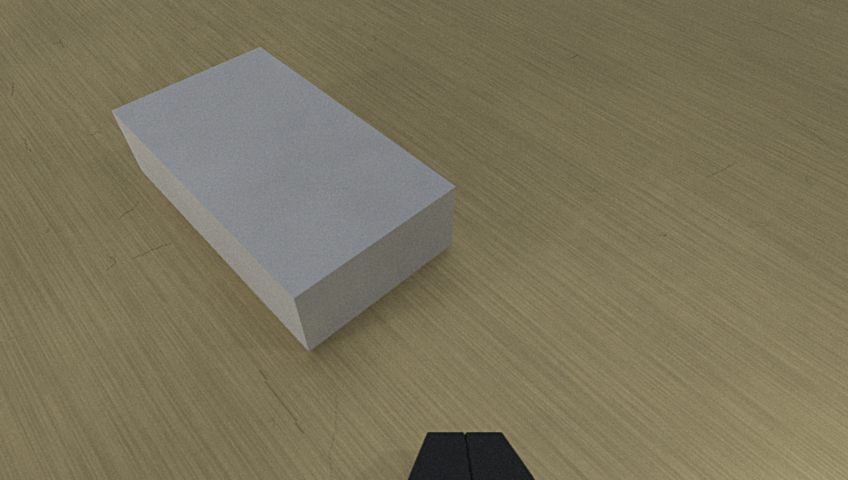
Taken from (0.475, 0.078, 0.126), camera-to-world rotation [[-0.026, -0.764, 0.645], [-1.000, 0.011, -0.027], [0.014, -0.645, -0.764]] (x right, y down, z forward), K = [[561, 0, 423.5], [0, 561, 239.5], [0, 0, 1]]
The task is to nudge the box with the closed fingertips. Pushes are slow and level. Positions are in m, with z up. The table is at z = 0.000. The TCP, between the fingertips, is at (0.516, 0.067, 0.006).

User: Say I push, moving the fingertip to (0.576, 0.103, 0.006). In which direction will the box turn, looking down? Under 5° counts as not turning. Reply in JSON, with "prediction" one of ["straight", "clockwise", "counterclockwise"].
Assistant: {"prediction": "straight"}

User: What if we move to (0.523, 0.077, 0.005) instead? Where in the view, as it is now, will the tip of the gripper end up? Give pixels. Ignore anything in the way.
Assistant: (416, 429)

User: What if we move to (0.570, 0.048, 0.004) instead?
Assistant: (519, 260)
